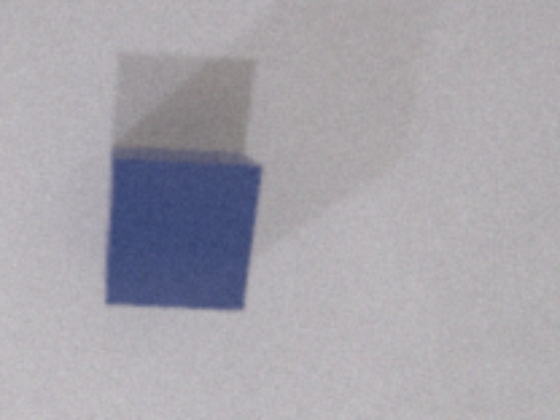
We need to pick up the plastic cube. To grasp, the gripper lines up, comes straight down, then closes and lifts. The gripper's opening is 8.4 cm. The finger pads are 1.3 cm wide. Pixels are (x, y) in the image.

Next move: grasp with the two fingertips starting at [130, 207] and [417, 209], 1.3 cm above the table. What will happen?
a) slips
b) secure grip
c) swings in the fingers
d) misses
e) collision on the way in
e
